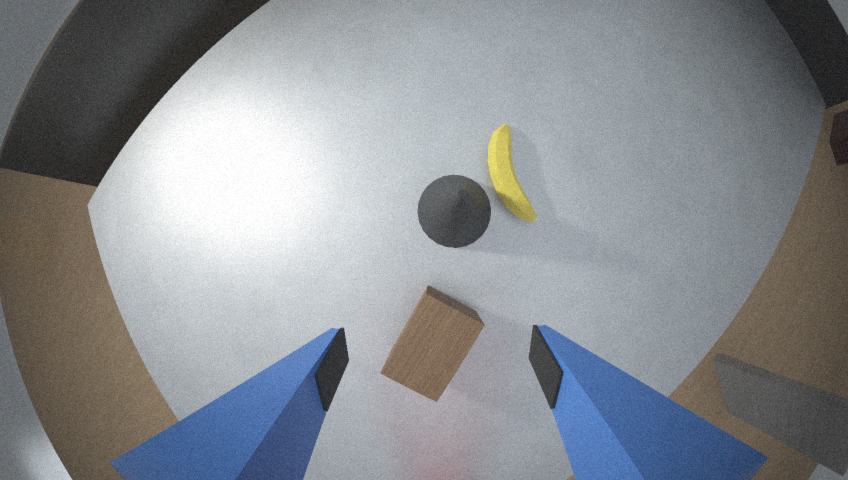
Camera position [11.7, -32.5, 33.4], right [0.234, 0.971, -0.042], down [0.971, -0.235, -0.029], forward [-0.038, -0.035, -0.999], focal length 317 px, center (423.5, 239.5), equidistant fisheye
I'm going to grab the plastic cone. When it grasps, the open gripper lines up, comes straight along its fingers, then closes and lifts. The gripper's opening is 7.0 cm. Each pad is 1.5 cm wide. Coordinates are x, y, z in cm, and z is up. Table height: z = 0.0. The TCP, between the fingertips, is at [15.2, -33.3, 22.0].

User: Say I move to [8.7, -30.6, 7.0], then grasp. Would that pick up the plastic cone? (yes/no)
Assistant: yes

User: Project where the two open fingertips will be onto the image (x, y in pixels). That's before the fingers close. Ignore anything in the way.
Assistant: [408, 210] and [491, 208]

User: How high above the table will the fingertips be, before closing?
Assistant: 7.0 cm
